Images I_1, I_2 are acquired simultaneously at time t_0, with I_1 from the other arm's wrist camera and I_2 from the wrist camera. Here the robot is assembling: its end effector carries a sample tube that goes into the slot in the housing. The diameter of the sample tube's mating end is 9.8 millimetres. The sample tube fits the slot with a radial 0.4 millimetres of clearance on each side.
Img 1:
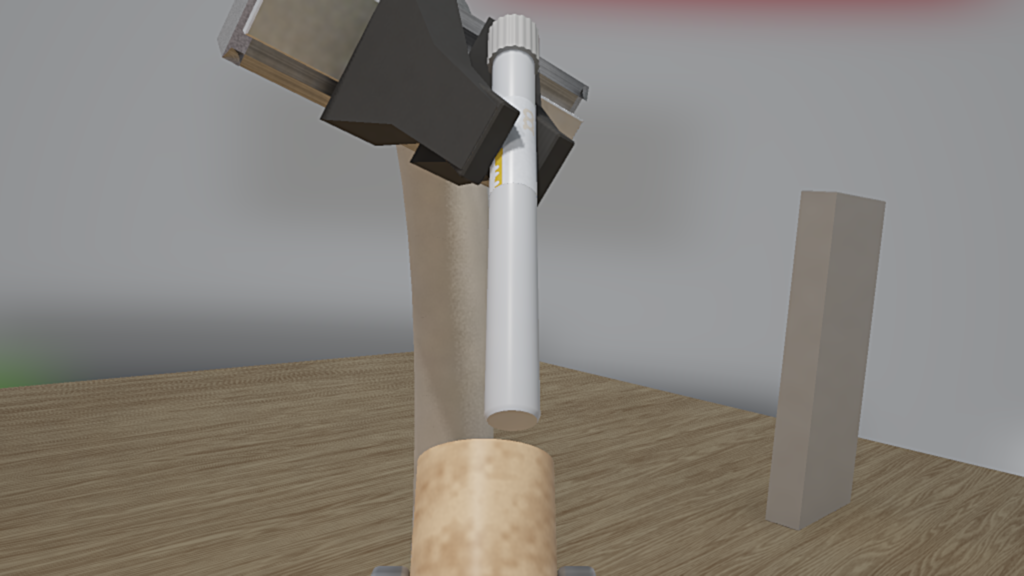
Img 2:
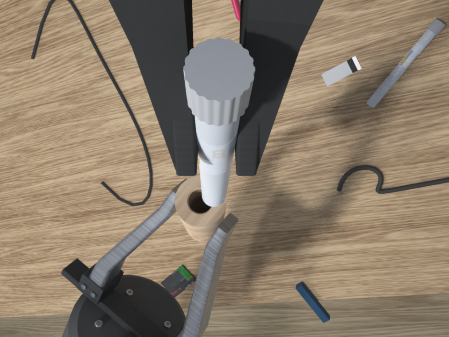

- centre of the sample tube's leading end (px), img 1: [512, 420]
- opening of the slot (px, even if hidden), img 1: [485, 464]
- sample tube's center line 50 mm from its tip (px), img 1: [513, 197]
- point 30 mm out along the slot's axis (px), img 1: [488, 308]
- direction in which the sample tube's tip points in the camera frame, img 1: [0.00, 0.84, -0.55]
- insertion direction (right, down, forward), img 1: [0.00, 0.84, -0.54]
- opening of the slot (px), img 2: [200, 200]
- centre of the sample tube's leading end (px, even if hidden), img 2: [214, 195]
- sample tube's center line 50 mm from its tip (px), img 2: [215, 158]
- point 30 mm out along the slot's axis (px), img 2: [197, 184]
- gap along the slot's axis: 9.4 mm
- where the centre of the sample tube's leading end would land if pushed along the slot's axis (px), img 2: [214, 200]
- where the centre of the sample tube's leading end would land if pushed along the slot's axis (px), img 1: [512, 472]
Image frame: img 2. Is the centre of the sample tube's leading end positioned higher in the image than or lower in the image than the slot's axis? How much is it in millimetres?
higher, 0.4 mm
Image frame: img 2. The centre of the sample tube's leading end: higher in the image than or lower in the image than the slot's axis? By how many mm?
higher, 0.4 mm
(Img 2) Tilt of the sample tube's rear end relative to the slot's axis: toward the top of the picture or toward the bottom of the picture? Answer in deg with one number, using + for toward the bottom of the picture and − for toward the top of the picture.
0
